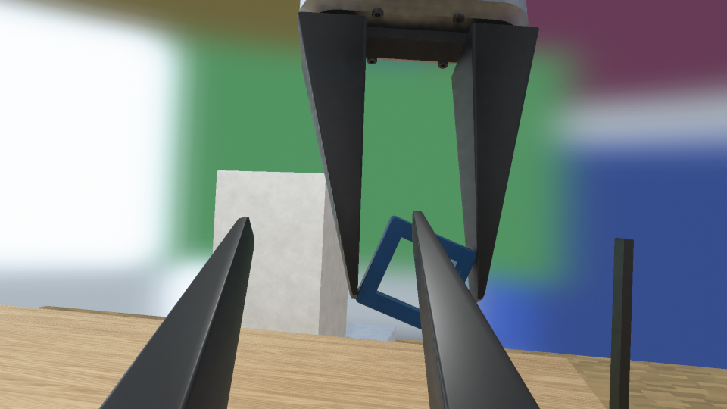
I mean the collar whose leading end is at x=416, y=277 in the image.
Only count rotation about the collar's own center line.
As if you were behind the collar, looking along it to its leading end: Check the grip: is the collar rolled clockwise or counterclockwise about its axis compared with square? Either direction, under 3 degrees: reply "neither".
counterclockwise

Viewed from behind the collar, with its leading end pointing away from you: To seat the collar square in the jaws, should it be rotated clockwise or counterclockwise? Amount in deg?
clockwise, 21 degrees
